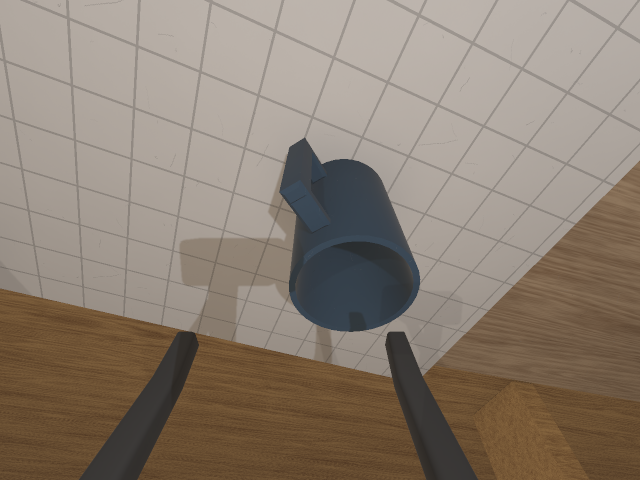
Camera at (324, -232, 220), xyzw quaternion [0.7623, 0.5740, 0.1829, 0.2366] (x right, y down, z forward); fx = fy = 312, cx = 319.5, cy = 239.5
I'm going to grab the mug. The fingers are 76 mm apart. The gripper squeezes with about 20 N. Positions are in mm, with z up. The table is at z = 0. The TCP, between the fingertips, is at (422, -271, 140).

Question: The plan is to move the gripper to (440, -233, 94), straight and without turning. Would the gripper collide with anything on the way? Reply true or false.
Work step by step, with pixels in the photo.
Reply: Path of the gripper's tip: (291, 339) to (375, 276)
Height above the table: 140 mm to 94 mm
After 56 mm, a finger hits the mug at (294, 288).
Answer: true

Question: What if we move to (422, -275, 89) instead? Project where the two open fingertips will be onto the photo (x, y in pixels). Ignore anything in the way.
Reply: (219, 262) and (360, 262)

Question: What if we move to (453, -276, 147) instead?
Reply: (216, 399) and (388, 398)
